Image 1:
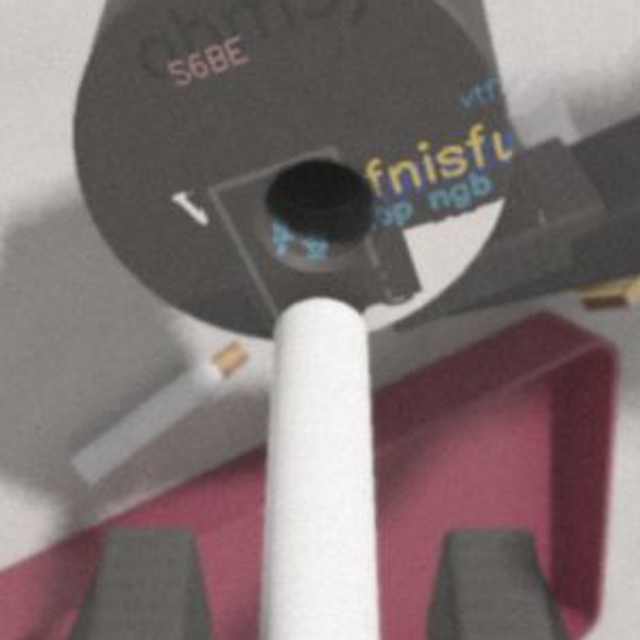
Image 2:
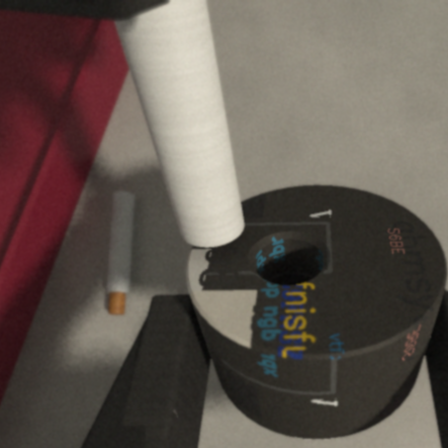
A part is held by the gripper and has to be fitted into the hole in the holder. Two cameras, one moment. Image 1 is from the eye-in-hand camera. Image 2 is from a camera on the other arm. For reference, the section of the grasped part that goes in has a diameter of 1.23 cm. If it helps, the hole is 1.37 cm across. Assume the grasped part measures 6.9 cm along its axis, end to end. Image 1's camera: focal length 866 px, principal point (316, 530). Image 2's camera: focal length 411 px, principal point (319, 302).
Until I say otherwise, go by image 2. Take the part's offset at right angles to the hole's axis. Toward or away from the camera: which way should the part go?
Toward the camera

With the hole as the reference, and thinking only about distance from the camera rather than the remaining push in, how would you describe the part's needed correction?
Closer to the camera

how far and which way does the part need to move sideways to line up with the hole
13.6 mm right

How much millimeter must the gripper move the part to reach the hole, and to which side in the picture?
13.6 mm to the right
